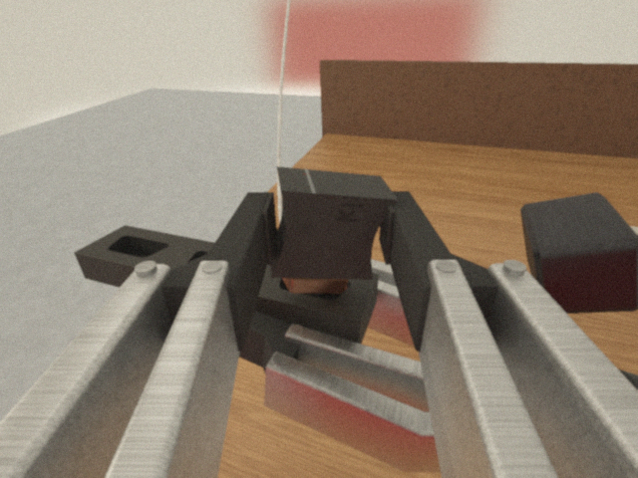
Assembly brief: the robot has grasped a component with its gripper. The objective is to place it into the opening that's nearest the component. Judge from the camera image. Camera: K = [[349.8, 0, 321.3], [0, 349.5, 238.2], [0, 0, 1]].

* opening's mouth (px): (312, 284)
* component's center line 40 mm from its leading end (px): (333, 195)
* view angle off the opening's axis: 53°
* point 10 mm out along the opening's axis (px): (311, 264)
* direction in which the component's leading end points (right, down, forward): [-0.16, 0.83, 0.53]
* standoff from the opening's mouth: 5 mm
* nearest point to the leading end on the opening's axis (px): (312, 275)
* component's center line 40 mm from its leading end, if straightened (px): (312, 190)
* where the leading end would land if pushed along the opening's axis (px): (315, 293)
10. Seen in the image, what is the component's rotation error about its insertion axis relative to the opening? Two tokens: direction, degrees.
anticlockwise 30
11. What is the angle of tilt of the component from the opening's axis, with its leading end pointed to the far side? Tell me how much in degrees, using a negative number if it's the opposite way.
4
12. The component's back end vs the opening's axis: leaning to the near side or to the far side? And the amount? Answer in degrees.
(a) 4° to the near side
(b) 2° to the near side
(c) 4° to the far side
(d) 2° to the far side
a
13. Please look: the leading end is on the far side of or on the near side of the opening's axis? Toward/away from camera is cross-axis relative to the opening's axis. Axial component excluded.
near side
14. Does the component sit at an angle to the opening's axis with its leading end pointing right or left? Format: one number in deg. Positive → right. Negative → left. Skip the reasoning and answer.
-10
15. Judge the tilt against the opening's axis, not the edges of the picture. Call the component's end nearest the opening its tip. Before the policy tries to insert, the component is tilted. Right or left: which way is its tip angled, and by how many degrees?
Left, 10 degrees
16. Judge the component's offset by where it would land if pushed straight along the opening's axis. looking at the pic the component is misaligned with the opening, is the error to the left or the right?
to the right
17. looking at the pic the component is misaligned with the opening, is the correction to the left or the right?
to the left
